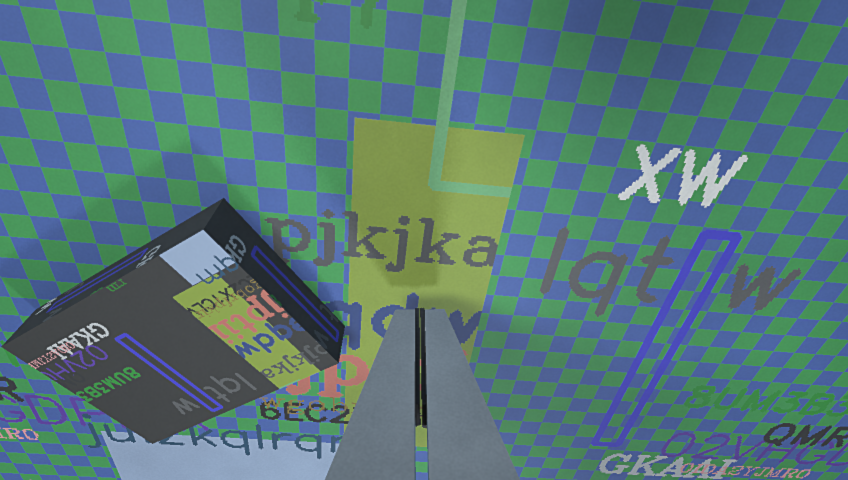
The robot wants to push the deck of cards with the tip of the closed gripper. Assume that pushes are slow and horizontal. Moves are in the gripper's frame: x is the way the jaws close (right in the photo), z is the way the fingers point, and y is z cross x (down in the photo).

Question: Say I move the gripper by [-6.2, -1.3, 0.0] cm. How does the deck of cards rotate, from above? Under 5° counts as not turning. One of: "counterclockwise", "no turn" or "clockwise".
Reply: counterclockwise

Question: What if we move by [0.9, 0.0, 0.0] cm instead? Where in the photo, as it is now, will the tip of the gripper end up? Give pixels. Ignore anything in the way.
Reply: [447, 317]

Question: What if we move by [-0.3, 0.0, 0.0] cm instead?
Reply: [410, 318]
